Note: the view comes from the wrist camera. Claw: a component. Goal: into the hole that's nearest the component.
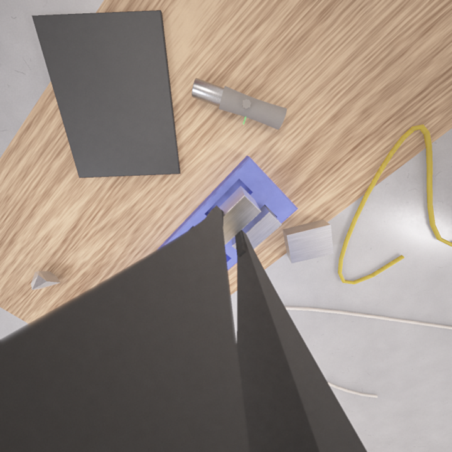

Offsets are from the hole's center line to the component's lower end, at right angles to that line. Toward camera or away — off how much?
1.6 mm away from the camera.
